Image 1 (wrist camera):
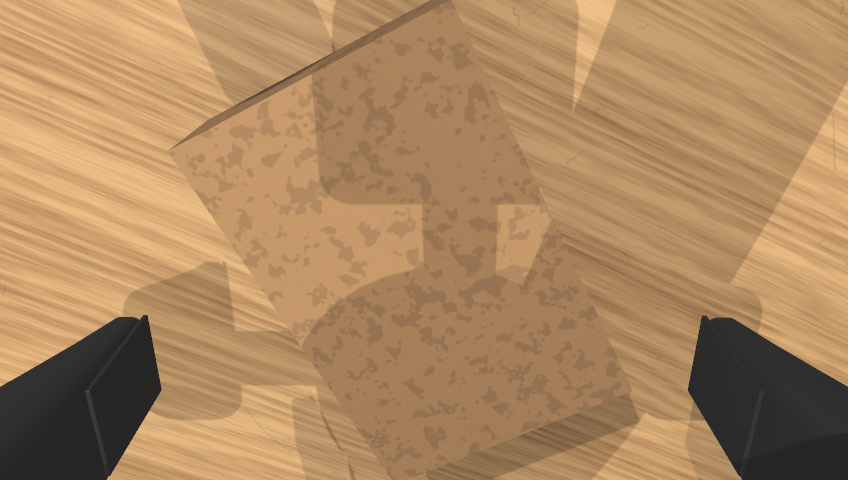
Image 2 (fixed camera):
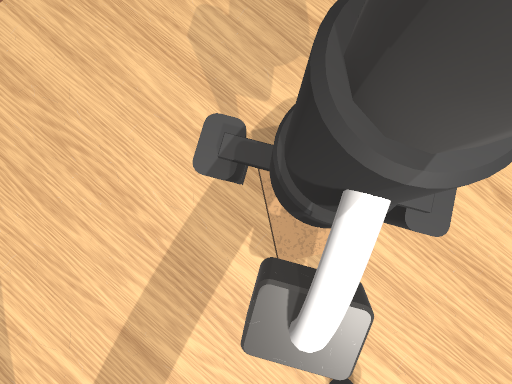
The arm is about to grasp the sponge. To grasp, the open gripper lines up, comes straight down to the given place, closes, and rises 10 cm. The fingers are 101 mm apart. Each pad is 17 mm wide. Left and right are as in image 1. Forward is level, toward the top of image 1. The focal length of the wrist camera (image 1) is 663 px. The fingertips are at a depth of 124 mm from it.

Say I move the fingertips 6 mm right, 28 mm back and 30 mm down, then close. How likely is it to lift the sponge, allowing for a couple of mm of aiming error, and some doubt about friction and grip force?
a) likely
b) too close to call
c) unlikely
a

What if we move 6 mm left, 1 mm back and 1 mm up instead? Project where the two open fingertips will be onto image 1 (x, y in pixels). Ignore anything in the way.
(123, 361) and (665, 361)

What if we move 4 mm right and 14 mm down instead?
(201, 314) and (688, 314)
